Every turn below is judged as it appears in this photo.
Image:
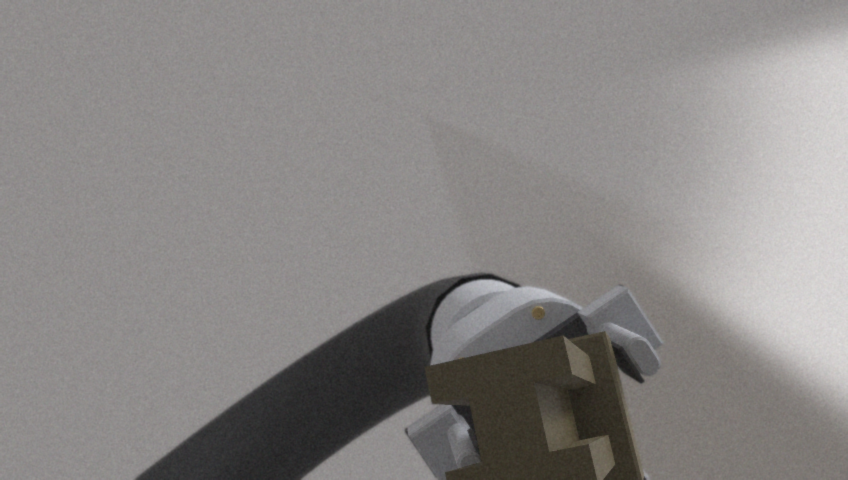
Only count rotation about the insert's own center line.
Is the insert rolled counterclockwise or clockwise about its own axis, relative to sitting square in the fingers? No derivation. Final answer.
Clockwise
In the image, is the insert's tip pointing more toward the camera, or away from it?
Toward
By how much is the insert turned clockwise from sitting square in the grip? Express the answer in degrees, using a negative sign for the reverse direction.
+22
